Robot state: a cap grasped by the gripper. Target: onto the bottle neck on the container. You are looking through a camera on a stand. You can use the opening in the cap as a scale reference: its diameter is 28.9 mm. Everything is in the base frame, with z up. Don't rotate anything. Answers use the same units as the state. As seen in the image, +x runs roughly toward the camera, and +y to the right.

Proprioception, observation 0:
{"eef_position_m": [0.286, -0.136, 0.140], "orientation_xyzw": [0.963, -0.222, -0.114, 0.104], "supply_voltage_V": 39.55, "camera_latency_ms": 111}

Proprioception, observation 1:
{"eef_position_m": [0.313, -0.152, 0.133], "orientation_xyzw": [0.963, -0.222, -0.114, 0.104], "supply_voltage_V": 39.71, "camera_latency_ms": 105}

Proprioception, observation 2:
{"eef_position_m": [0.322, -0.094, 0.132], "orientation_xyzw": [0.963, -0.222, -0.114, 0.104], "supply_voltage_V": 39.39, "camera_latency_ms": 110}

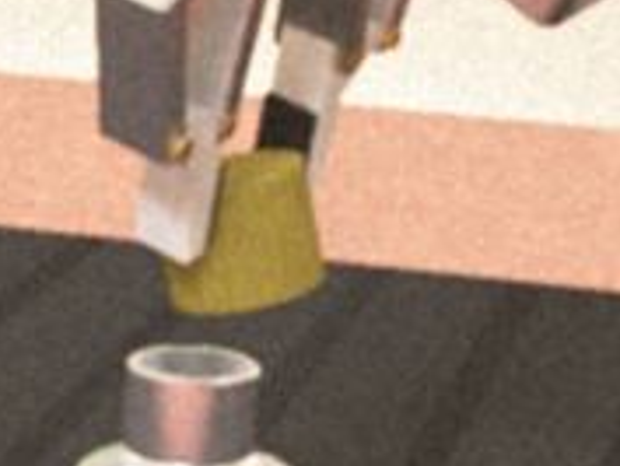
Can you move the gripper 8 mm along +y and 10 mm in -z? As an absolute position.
[0.322, -0.086, 0.122]
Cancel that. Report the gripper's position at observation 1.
[0.313, -0.152, 0.133]
